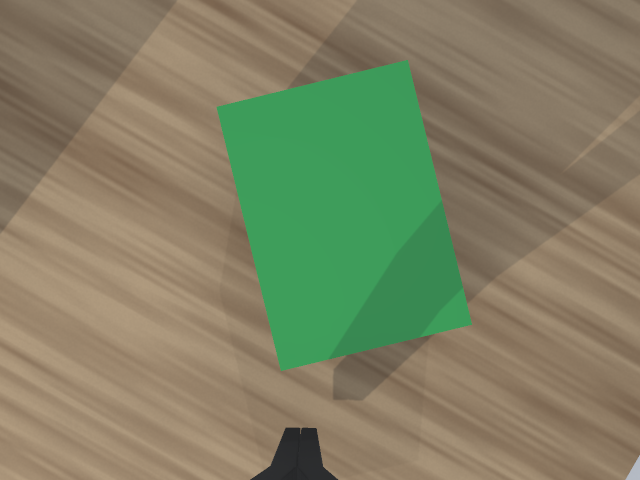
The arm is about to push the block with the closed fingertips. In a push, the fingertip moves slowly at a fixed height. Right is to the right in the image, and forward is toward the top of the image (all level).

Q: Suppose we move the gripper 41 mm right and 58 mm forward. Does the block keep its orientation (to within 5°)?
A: No.

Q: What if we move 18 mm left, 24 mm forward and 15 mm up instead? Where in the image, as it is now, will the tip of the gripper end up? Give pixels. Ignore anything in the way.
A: (233, 376)
